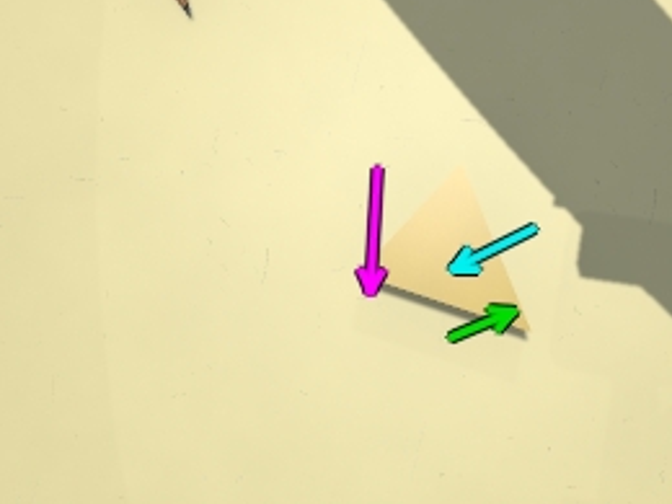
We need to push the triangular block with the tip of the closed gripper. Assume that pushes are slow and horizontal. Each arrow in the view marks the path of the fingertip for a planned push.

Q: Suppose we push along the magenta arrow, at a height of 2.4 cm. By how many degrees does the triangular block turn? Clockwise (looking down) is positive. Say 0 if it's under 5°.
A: -32
